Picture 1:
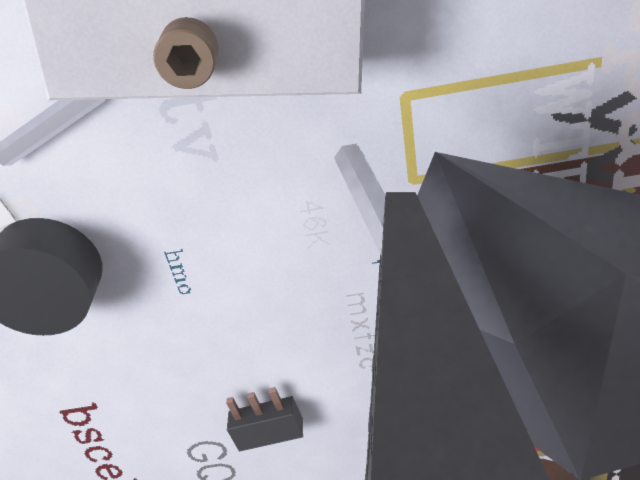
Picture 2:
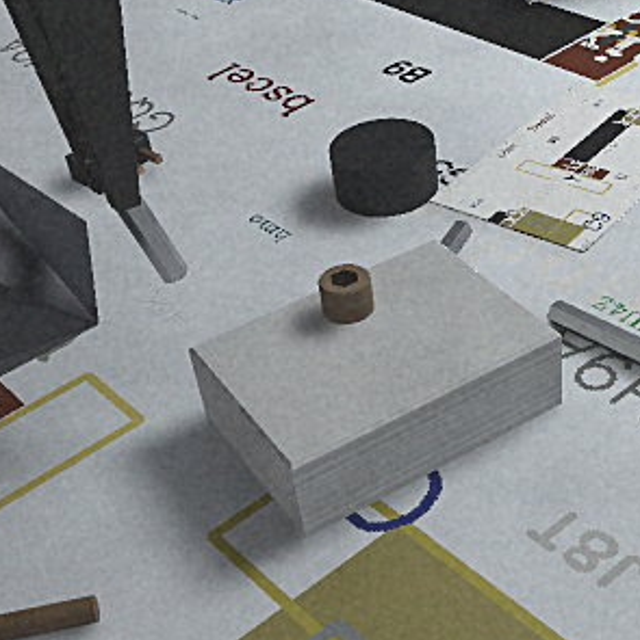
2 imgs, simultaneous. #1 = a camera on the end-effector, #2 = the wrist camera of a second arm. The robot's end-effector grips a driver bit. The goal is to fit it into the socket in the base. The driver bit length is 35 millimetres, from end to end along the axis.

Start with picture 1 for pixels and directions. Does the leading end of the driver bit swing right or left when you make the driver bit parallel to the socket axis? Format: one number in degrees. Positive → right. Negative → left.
15
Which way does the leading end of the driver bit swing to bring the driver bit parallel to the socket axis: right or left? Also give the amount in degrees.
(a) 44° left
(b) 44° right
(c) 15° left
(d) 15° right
d
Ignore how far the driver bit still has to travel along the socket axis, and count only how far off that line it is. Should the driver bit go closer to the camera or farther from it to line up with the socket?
Closer
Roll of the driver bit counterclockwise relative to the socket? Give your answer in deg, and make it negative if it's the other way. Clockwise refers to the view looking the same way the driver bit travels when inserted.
0
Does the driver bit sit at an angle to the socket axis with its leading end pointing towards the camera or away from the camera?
towards
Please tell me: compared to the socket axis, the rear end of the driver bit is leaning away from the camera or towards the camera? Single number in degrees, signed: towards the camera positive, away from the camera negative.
-11
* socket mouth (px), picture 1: (184, 60)
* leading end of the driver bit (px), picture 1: (347, 154)
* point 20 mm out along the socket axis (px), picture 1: (169, 98)
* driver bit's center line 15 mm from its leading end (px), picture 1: (371, 200)
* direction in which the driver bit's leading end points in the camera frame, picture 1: [-0.29, -0.70, 0.65]
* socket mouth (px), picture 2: (344, 278)
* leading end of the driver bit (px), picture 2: (177, 276)
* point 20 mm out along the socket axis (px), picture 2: (333, 206)
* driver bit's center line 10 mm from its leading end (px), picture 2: (155, 242)
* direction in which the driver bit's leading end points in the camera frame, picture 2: [0.42, 0.71, 0.56]
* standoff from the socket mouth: 6 mm
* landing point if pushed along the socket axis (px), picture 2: (182, 295)
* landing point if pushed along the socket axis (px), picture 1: (345, 142)
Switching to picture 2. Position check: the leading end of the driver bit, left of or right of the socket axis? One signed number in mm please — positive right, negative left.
-38
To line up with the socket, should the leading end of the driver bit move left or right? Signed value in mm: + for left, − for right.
-38
